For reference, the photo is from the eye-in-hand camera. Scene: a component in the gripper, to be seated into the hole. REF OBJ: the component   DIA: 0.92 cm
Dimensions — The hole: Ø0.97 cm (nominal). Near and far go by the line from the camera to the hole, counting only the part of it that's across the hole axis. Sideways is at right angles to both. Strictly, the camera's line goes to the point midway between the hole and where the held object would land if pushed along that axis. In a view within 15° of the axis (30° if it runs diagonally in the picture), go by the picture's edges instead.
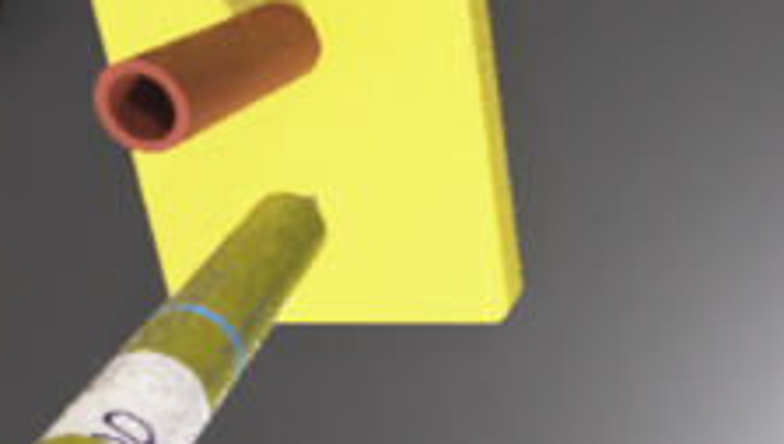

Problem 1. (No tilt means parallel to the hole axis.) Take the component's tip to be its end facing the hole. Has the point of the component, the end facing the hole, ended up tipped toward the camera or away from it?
Away from it

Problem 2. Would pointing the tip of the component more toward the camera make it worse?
No

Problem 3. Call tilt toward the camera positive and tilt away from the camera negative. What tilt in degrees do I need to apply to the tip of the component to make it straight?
+7°

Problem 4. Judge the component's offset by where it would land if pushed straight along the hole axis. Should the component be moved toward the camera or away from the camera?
away from the camera

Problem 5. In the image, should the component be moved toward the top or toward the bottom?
Top

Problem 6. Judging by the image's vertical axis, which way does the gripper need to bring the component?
Up

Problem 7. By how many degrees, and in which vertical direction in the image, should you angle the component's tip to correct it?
4° down
